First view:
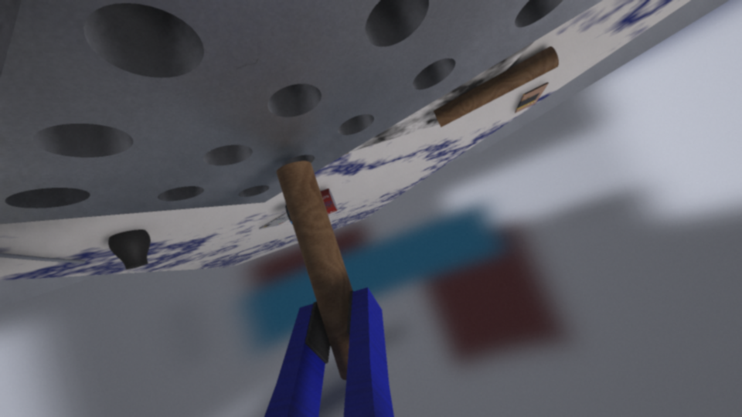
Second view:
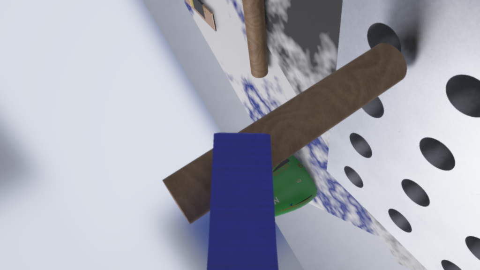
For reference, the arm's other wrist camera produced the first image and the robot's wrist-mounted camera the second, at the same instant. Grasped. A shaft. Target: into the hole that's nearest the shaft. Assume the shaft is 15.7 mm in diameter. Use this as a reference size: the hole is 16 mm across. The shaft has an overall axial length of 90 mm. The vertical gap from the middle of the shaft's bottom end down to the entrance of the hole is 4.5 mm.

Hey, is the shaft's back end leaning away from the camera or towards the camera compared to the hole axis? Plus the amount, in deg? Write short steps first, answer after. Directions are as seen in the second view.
If it were straight, the shaft would be seen about 53° from end-on
It's seen about 50° from end-on
Its back end leans 53 - 50 = 3° towards the camera, so its tip points away from the camera
Answer: Towards, 3 degrees
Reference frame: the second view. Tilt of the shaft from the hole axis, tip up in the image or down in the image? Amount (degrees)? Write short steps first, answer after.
Tip at x=388, y=63
50 mm back along its center line: x=280, y=133
If it were straight, that would be at x=280, y=136
The difference has a component of 2.2 px up in the image
At about 3.03 px/mm, that's 2.2 / 3.03 = 0.7 mm
Its back end leans asin(0.7 / 50) = 1° that way, so its tip points down in the image
Answer: Down, 1 degree
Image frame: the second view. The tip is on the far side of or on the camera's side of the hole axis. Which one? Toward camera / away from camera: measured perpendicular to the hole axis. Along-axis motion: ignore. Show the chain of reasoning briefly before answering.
The second view: tip at x=388, y=63, hole at x=383, y=42
The first view: tip at x=294, y=168, hole at x=298, y=162
Let g be the gap along the axis, d the offset away from the second view's camera, and s the offset downward in the second view
s ≈ 7.3 mm
In the second view it looks 2.2 mm out along the axis: 0.79 g + 0.62 d - 0.02 s = 2.2
In the first view it looks -2.8 mm across the axis (right is positive): 0.99 d - 0.13 s = -2.8
Solving: g = 4.4 mm, d = -1.9 mm
Answer: Camera's side
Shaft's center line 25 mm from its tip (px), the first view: x=311, y=221
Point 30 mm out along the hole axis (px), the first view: x=320, y=220
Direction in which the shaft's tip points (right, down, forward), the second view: [0.82, -0.52, 0.26]
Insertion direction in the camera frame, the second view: [0.81, -0.53, 0.23]
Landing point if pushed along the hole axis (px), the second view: x=397, y=57
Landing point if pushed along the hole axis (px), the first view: x=290, y=159
